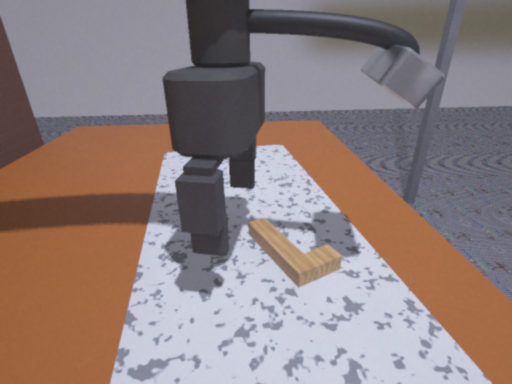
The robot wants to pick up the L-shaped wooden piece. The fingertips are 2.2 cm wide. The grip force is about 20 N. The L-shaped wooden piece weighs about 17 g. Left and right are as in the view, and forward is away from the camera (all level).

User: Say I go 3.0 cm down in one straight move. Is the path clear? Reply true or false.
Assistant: true
